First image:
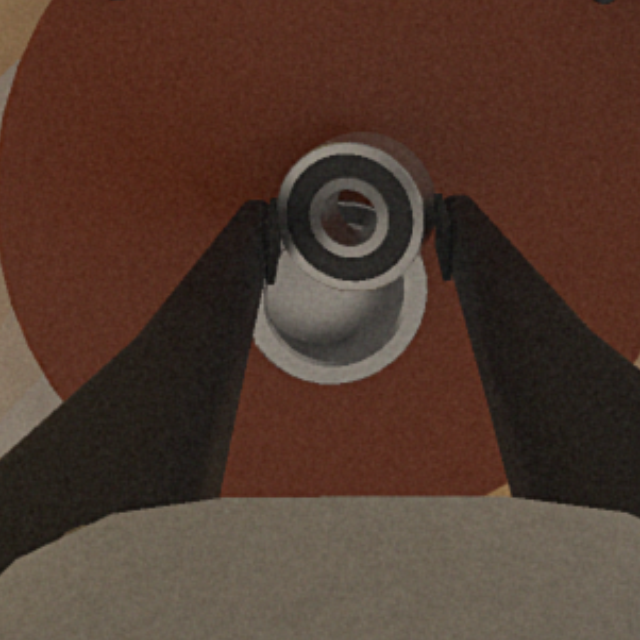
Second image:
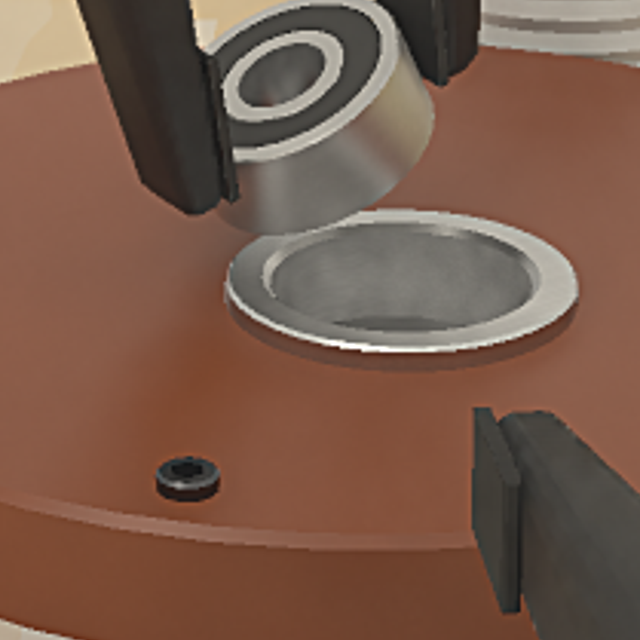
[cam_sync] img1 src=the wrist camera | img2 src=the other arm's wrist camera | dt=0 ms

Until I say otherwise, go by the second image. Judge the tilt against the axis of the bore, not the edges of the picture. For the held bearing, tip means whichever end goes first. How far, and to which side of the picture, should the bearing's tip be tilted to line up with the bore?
21° to the left

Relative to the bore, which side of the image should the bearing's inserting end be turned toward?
Left

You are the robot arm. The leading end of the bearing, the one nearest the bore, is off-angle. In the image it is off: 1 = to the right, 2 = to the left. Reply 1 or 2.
1

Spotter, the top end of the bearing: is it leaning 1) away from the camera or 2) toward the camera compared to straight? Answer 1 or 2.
2

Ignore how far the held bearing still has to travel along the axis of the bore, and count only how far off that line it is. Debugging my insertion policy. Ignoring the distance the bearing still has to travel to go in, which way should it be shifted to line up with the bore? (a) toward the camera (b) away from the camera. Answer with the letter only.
a

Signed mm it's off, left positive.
9.4 mm

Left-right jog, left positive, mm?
-9.4 mm

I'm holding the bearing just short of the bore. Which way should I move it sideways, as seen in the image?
Right.
